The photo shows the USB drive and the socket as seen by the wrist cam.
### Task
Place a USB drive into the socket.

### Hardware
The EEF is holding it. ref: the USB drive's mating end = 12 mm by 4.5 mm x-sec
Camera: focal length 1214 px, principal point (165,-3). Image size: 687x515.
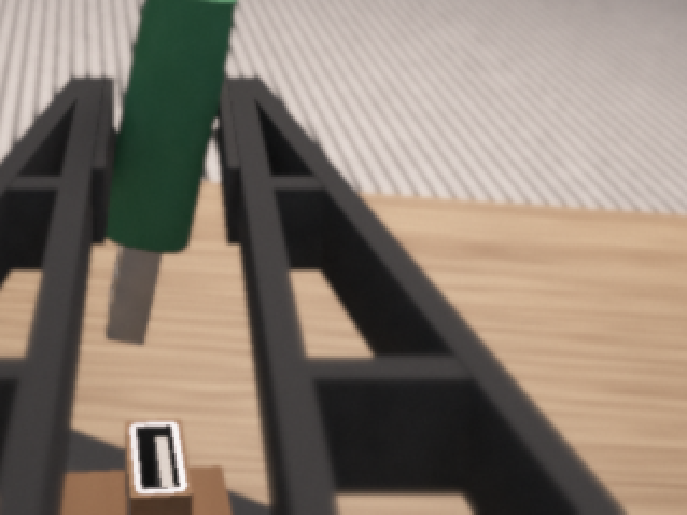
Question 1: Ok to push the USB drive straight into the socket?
Not yet. Tilt the USB drive's rear end 11 degrees to the left and 3 degrees nearer to the camera, pivoting on its leading end. Roll it 5 degrees anticlockwise, as seen from its rear end. Shift the USB drive 3.7 mm to the right and 2.0 mm further from the camera. Then guide it straight in.
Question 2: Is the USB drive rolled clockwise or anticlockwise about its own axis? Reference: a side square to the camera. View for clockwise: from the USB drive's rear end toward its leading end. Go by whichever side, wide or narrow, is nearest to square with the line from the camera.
Anticlockwise
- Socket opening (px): (157,456)
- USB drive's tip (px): (125,318)
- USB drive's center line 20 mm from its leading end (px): (157,159)
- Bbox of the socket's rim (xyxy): [135, 425, 181, 490]
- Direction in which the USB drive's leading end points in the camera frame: [-0.19, 0.96, 0.21]
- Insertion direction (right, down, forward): [0.00, 0.96, 0.27]
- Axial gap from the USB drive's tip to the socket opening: 20.3 mm
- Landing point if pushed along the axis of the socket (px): (127,467)
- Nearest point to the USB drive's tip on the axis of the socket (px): (156,309)
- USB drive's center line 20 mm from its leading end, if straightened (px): (124,160)
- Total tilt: 11 degrees
